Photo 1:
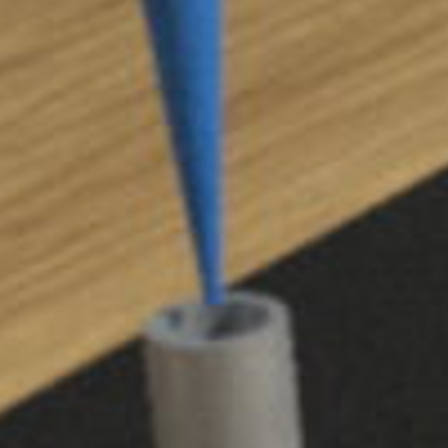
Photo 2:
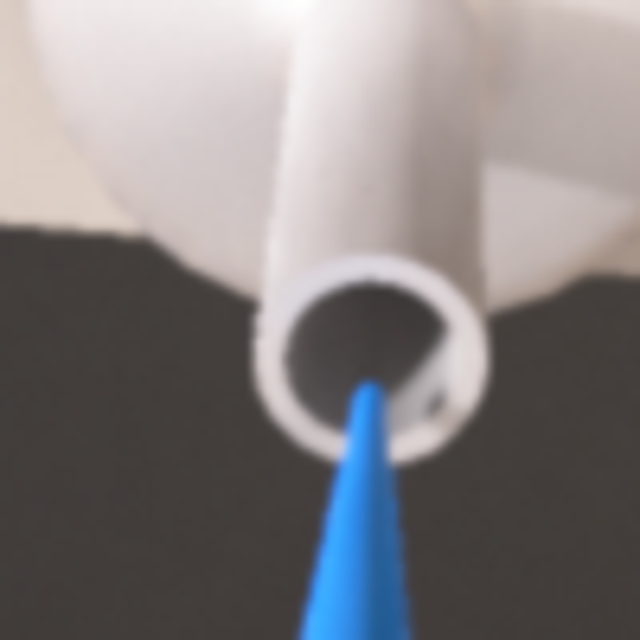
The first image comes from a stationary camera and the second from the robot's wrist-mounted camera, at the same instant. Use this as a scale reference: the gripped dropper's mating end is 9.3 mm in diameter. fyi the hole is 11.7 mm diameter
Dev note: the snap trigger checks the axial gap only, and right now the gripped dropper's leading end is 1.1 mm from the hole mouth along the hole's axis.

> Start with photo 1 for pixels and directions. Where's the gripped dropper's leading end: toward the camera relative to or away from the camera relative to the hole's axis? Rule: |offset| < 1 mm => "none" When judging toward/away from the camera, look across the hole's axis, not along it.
away
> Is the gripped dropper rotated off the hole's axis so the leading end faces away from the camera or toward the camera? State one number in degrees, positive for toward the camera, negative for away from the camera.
0
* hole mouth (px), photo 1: [215, 319]
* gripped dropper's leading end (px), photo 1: [213, 303]
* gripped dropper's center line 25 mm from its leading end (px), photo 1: [190, 76]
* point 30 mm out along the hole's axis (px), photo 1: [187, 45]
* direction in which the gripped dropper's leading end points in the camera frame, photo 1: [0.05, 0.93, 0.37]
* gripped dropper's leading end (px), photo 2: [371, 397]
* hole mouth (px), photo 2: [370, 360]
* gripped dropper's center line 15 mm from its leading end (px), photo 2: [361, 561]
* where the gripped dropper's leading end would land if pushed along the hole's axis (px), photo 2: [371, 386]
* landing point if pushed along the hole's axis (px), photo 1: [214, 313]
